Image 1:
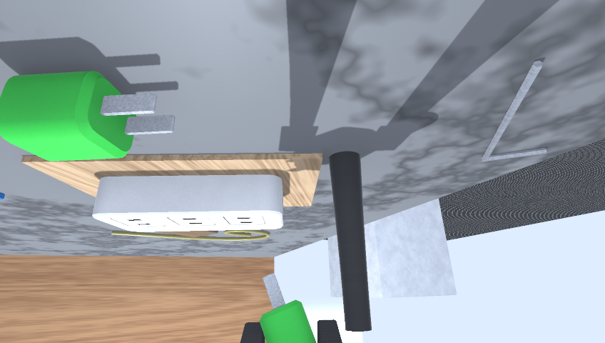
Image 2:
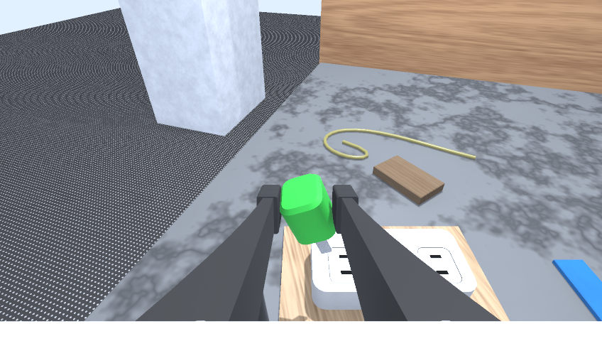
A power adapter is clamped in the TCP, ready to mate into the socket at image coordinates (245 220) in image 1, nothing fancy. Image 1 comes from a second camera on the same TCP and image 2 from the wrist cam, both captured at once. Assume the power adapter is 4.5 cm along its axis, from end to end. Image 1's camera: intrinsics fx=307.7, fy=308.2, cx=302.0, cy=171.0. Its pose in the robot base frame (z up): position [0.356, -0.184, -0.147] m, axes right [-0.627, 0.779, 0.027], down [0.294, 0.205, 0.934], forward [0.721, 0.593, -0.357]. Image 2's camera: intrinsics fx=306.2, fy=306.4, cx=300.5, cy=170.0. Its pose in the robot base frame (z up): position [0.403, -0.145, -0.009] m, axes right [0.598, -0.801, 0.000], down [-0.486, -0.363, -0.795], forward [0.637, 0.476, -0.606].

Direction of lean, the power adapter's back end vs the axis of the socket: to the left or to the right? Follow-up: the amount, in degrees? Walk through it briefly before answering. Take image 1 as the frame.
Tip at (268, 275)
30 mm back along its center line: (288, 332)
If it were straight, that would be at (268, 337)
The difference has a component of 20.2 px to the right
At about 1.93 px/mm, that's 20.2 / 1.93 = 10.5 mm
Its back end leans asin(10.5 / 30) = 20° that way, so its tip points to the left
Answer: 20° right
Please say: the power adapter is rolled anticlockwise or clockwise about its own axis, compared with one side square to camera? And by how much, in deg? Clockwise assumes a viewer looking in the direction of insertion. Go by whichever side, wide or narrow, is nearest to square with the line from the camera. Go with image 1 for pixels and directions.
2° anticlockwise
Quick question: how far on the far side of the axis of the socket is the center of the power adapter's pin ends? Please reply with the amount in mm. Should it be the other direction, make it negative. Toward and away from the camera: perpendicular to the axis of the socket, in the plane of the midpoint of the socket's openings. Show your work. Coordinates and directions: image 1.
Image 1: tip at (268, 275), socket at (245, 220)
Image 2: tip at (326, 243), socket at (345, 264)
Let g be the gap along the axis, d the offset away from image 1's camera, and s the offset to the right in image 1
s ≈ 14.5 mm
In image 1 it looks 30.2 mm out along the axis: 0.98 g + 0.21 d - 0.01 s = 30.2
In image 2 it looks 9.7 mm out along the axis: 0.59 g + 0.8 d - 0.1 s = 9.7
Solving: g = 33.2 mm, d = -10.6 mm
Answer: -10.6
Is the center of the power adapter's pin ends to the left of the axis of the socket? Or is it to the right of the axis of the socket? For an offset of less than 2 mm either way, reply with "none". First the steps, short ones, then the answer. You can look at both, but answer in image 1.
Tip at (268, 275), socket at (245, 220)
Gap along the axis ≈ 33.3 mm
Pushed straight in, it lands at (269, 216)
Its miss has a component of 24.3 px to the right
Scale that way ≈ 1.67 px/mm
Offset = 24.3 / 1.67 = 14.6 mm
Answer: Right
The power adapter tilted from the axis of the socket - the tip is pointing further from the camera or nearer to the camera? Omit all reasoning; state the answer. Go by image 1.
Further
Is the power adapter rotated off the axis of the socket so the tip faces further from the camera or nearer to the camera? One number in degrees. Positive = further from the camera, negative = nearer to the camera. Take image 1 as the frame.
+4
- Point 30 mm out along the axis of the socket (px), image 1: (243, 271)
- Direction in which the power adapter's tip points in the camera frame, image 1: [-0.38, -0.86, 0.34]
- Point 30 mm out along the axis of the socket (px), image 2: (349, 235)
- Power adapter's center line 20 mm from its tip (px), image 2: (315, 222)
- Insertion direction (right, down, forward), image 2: [0.00, 0.80, 0.61]
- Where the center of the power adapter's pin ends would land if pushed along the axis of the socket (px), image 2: (323, 276)
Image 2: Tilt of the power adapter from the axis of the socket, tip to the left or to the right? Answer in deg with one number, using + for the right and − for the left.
+20
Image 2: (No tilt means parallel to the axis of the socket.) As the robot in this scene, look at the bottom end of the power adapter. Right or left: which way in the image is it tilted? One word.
right
